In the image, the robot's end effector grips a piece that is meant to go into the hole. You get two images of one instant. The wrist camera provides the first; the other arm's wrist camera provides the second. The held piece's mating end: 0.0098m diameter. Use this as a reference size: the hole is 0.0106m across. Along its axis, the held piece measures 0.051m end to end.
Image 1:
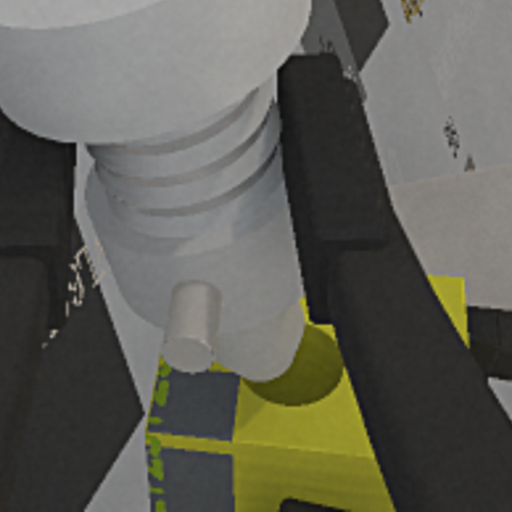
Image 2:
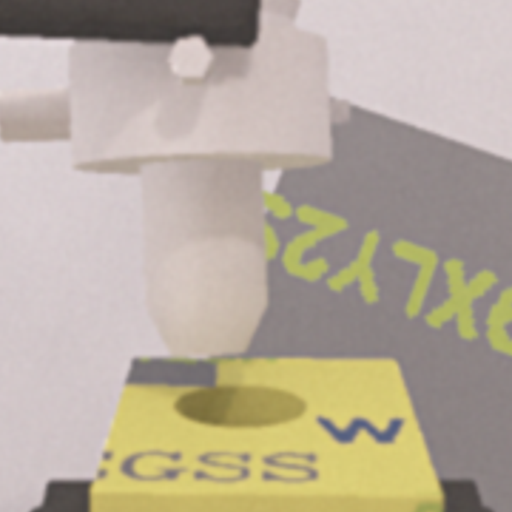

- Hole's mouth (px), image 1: [290, 361]
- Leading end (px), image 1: [264, 355]
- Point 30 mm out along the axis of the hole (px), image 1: [289, 123]
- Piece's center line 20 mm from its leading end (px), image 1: [210, 204]
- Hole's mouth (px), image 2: [240, 405]
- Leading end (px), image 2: [207, 353]
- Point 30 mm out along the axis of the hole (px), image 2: [243, 21]
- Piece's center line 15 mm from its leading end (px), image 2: [201, 166]
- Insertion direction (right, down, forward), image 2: [0.00, 0.98, 0.21]
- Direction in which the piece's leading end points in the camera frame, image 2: [0.03, 1.00, -0.01]
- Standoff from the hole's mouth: 3.6 mm
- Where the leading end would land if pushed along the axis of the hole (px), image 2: [207, 395]
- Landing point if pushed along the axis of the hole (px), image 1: [264, 381]
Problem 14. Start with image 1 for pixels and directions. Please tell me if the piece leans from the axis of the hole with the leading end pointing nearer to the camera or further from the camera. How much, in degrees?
1.3° further
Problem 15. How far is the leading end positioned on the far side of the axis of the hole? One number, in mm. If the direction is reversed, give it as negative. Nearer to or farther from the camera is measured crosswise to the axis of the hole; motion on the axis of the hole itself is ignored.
-2.5
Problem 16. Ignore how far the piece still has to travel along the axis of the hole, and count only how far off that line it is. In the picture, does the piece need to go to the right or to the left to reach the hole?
It needs to go to the right.
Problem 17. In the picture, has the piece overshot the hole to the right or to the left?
It has overshot to the left.
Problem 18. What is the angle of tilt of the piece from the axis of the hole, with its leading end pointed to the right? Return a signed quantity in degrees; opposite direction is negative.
13.2
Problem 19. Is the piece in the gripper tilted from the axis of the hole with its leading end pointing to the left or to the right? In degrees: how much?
13.2° right
